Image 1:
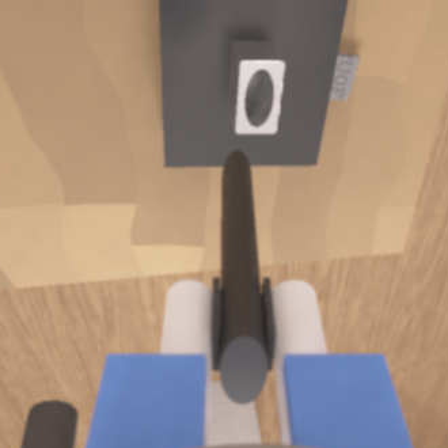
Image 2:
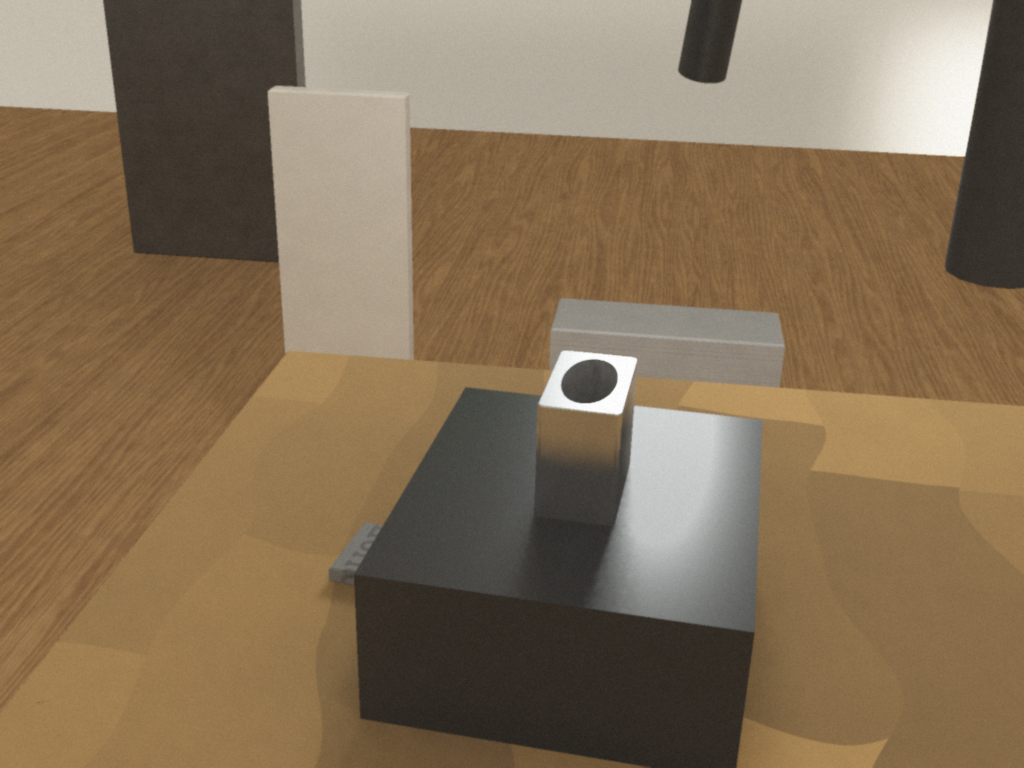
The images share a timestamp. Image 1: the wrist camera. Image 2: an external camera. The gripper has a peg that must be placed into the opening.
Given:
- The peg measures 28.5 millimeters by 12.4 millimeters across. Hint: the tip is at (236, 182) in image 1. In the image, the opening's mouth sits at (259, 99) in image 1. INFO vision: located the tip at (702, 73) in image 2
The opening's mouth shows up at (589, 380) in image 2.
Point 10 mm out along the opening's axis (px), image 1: (262, 106)
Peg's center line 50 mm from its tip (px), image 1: (239, 262)
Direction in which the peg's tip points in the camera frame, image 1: [0.00, -0.66, 0.75]
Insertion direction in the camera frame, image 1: [-0.11, -0.65, 0.75]
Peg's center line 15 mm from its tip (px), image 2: (714, 12)
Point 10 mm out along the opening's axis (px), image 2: (591, 348)
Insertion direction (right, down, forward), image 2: [-0.02, 0.91, 0.42]
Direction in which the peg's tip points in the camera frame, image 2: [-0.13, 0.89, 0.43]
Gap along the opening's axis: 89.6 mm
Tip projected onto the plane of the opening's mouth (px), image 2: (673, 391)
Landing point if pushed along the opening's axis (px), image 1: (214, 97)
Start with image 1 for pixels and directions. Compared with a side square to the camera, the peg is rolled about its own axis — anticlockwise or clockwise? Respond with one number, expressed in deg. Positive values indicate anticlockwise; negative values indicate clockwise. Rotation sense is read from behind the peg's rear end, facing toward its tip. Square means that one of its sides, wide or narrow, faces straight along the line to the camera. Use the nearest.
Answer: -2.8
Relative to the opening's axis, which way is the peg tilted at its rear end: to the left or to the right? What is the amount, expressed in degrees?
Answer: Left, 6.2°
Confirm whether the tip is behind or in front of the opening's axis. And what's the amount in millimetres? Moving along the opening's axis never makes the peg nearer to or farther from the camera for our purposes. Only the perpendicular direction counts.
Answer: In front, 10.3 mm
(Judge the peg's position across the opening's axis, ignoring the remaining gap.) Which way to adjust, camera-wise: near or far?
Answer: Far.
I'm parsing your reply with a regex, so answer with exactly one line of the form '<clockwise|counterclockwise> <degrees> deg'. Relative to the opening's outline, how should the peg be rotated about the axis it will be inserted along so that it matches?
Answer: clockwise 2.9 deg
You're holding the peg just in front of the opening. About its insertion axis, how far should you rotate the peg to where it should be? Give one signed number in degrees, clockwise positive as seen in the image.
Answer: +2.9°
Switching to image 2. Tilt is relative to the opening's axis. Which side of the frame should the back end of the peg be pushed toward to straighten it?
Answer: Left
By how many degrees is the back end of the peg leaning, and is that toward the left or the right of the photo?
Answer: 6.5°, toward the right.
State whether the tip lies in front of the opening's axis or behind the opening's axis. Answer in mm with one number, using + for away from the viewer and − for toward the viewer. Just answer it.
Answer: -3.2
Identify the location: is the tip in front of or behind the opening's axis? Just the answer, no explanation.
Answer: In front
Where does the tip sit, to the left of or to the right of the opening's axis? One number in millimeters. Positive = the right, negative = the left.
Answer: 24.3
